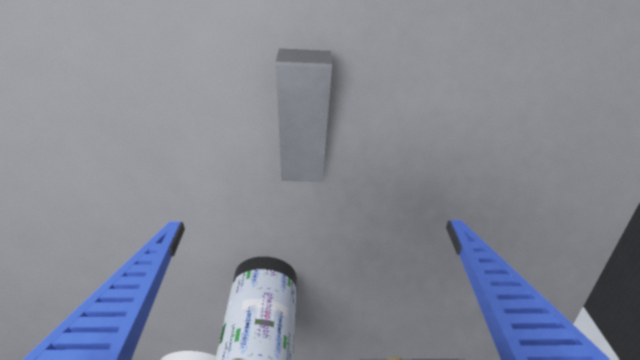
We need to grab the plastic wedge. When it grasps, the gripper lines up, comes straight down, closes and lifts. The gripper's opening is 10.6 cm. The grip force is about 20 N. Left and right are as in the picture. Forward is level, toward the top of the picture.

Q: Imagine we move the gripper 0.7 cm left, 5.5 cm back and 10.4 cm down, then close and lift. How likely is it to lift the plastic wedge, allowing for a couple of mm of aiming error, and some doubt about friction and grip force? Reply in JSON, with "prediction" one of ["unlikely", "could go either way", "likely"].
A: {"prediction": "unlikely"}

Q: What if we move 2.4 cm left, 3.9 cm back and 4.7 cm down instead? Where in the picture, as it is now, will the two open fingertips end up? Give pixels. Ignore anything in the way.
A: (182, 217) and (367, 216)

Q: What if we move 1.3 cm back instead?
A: (191, 247) and (440, 245)

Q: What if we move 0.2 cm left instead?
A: (179, 225) and (442, 223)

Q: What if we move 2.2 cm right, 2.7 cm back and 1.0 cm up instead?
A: (243, 287) and (491, 285)

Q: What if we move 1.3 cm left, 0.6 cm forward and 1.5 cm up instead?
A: (131, 244) and (426, 242)

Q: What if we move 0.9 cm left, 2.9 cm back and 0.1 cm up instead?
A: (179, 272) and (414, 271)

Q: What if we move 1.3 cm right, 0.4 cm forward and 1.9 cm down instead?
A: (224, 187) and (465, 186)

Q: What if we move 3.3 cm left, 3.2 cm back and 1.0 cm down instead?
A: (136, 259) and (357, 258)
